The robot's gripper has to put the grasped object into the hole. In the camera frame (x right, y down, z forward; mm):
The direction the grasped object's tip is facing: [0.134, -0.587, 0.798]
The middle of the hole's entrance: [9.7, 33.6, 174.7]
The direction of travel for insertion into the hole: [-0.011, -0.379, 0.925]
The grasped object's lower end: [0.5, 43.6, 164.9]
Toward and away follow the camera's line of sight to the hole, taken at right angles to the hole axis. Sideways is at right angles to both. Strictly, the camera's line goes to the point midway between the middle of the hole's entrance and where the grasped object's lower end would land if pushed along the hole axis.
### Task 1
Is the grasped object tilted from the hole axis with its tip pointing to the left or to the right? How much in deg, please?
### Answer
right, 9°
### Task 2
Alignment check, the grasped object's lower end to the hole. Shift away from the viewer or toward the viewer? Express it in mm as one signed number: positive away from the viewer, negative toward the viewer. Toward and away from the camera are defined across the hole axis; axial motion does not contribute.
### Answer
-4.9
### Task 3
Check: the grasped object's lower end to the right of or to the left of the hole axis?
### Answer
left
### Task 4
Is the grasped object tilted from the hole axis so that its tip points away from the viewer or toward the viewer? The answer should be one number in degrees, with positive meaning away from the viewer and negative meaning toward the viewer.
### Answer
-13
